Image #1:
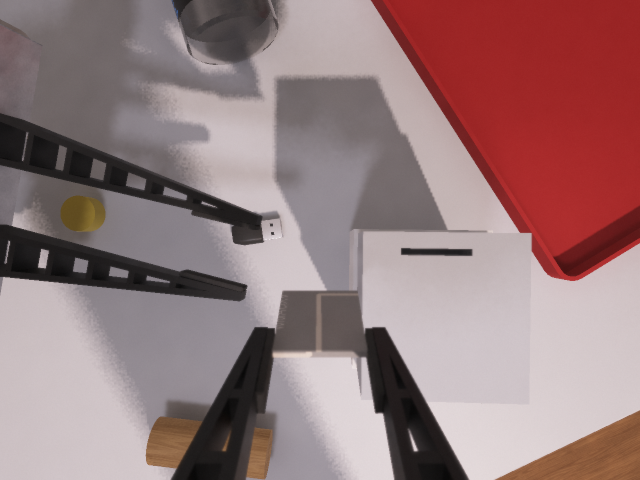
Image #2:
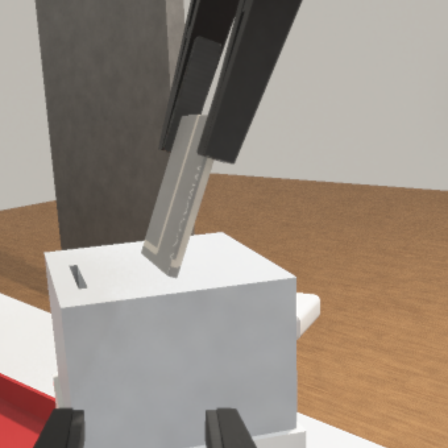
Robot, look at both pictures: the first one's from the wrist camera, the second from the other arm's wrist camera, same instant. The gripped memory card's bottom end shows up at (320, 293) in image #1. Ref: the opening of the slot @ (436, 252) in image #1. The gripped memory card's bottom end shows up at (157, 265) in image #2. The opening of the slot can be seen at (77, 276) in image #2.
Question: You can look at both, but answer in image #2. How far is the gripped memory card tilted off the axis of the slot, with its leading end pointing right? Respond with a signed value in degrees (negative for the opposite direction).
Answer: -21
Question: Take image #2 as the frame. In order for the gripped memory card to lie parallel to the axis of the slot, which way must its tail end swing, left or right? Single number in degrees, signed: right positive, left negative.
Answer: -21
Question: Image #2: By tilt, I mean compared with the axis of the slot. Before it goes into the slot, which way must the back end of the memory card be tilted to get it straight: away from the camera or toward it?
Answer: The back end must be tilted 6° toward the camera.
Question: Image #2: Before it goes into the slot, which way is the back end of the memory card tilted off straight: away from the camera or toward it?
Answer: The back end is tilted 6° away from the camera.
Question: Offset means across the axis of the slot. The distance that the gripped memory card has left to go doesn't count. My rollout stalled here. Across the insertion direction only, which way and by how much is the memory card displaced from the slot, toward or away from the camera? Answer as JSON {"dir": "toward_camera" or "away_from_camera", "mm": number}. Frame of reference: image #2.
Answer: {"dir": "toward_camera", "mm": 37.1}
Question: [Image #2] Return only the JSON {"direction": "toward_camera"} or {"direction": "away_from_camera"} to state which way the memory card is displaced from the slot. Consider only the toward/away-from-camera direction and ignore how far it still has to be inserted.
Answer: {"direction": "toward_camera"}
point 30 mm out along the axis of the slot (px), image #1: (461, 255)
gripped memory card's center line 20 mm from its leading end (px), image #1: (320, 328)
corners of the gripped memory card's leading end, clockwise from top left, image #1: (282, 290), (357, 290), (357, 296), (282, 296)
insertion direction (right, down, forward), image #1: [0.04, 0.00, 1.00]
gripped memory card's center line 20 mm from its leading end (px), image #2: (185, 173)
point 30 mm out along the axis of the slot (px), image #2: (66, 163)
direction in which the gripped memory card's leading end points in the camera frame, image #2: [-0.29, 0.95, 0.15]
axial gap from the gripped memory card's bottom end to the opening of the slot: 11.3 mm
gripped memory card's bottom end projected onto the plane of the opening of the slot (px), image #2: (160, 315)
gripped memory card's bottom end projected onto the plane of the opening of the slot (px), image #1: (321, 289)
